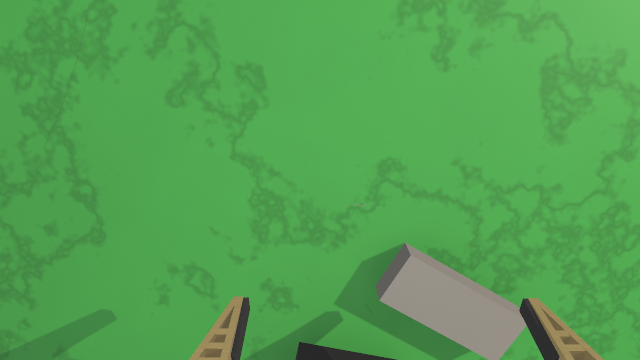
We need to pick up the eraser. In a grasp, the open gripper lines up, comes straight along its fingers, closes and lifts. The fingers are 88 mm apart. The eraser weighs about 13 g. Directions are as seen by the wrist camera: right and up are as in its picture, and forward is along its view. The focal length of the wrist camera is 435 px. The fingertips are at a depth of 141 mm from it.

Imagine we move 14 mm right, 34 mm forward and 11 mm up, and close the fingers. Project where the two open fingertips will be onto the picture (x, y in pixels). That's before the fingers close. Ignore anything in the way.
[297, 250] and [515, 251]

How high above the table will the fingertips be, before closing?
6 mm

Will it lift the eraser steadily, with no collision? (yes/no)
no

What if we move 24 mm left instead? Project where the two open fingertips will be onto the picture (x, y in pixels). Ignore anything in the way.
[175, 302] and [445, 304]

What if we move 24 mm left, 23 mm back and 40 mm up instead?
[148, 180] and [471, 180]

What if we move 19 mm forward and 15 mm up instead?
[257, 249] and [496, 249]
